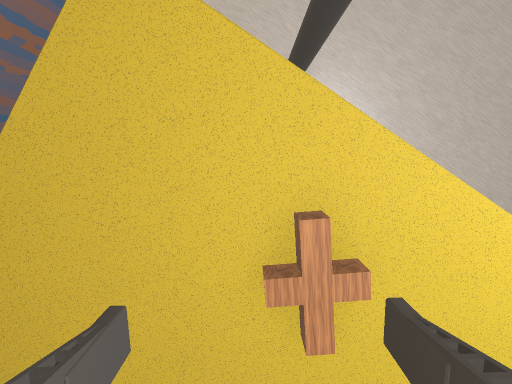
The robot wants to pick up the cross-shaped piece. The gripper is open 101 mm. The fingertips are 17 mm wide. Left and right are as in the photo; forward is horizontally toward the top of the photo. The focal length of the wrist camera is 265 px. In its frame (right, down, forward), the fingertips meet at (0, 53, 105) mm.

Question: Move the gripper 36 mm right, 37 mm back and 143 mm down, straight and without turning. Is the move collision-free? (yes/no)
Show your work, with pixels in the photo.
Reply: Path of the gripper's tip: (257, 324) to (292, 263)
Height above the table: 150 mm to 7 mm
After 129 mm, a finger hits the cross-shaped piece at (349, 276).
Answer: no

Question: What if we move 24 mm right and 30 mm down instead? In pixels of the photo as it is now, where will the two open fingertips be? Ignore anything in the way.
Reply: (204, 288) and (401, 283)

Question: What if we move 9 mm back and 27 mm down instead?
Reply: (154, 309) and (356, 303)

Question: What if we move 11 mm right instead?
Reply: (158, 328) and (412, 320)

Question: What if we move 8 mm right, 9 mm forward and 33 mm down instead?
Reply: (173, 270) and (368, 264)
